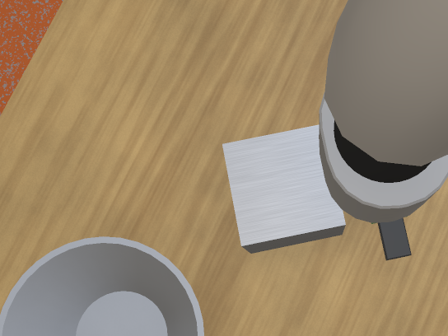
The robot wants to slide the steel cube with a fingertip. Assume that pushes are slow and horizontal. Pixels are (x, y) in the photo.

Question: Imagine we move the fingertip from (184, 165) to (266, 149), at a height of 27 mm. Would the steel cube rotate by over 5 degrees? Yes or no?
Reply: Yes
